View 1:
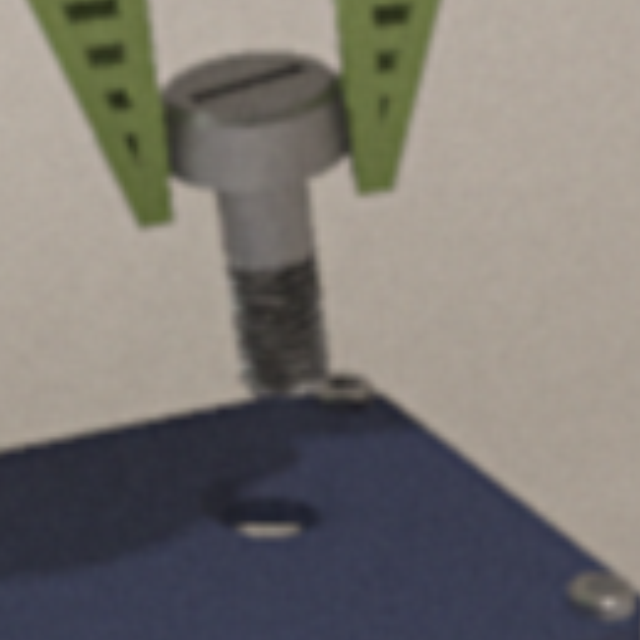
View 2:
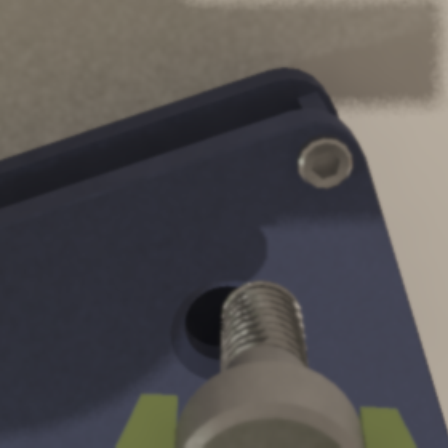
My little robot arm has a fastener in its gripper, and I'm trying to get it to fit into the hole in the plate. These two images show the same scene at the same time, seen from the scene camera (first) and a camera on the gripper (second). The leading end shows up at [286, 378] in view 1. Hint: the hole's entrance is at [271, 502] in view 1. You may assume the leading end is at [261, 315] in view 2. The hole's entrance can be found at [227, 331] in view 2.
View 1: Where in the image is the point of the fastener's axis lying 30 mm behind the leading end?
[252, 113]
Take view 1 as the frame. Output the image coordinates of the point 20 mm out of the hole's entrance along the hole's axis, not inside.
[272, 327]
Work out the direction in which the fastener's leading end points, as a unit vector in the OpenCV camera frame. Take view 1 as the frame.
[0.07, 0.86, 0.51]
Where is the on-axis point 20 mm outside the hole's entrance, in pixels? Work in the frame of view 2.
[248, 422]
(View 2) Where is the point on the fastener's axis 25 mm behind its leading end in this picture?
[268, 442]
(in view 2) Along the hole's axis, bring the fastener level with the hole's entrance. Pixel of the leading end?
[249, 274]
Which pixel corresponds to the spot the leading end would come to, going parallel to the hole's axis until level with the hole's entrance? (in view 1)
[285, 467]
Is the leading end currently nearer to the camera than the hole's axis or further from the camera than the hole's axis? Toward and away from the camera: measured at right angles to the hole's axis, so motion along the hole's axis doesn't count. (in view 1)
further
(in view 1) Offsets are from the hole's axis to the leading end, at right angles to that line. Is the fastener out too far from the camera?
Yes
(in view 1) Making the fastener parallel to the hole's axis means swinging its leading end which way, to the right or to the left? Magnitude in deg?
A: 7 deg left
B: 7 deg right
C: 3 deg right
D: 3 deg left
A
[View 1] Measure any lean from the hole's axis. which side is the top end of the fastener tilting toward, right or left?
left
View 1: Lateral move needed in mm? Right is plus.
-1.4 mm
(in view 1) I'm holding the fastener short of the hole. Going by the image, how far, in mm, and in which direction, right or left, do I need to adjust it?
1.4 mm, left
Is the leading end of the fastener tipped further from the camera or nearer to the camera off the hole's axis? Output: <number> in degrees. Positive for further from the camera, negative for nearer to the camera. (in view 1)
1
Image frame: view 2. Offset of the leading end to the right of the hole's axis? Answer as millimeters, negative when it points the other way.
4.8
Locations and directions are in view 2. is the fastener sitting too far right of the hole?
yes
